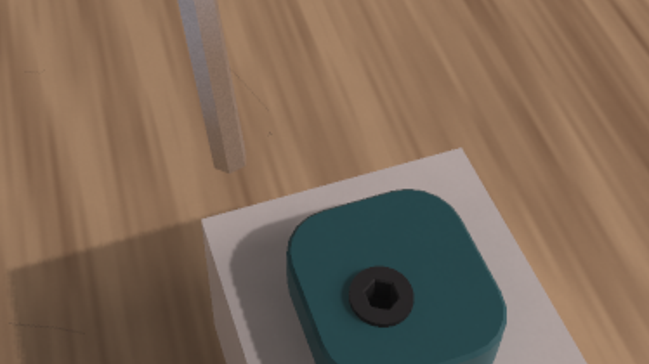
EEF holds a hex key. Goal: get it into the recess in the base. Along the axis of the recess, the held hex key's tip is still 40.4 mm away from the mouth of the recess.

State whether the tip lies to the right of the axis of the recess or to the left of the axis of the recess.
Left
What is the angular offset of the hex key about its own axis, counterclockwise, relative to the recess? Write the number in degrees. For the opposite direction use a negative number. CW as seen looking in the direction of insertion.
-18
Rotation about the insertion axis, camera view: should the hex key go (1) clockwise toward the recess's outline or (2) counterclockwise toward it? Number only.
2
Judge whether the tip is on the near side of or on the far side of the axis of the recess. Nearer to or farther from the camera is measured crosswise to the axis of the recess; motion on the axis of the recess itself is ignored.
Near side
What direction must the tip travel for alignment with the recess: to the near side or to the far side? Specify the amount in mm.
Far side, 3.7 mm
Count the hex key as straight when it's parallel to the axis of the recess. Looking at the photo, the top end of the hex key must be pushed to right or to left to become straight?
right
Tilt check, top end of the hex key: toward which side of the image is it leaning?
Left
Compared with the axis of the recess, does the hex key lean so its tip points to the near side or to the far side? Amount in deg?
Near side, 6°
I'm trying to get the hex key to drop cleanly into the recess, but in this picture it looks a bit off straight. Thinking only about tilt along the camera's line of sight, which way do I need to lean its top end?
Toward the camera
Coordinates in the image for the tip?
(230, 162)
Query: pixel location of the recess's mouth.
(381, 294)
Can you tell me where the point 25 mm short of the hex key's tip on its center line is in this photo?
(201, 18)
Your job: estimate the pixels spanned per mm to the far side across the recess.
5.4
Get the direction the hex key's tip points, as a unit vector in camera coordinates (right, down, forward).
[0.12, 0.76, 0.64]
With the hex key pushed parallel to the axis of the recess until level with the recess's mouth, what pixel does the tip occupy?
(242, 309)
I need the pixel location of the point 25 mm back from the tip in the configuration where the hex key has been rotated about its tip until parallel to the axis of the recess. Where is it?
(219, 32)
